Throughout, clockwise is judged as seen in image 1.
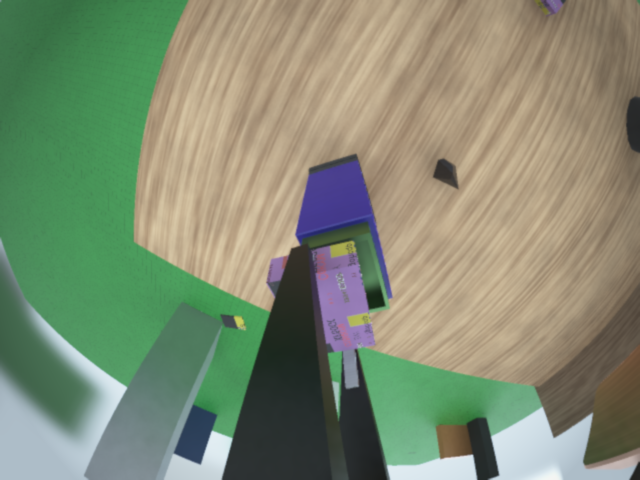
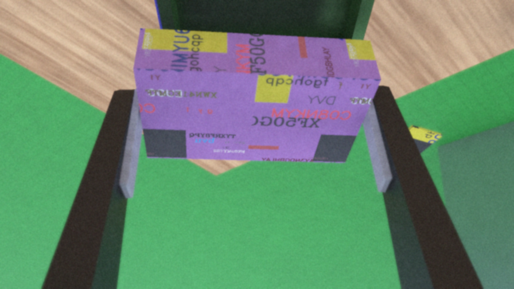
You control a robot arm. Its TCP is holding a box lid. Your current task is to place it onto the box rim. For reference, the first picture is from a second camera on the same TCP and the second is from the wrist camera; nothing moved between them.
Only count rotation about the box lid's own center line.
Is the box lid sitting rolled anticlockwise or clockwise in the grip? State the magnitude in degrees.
5 degrees clockwise
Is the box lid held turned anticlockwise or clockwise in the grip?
Clockwise
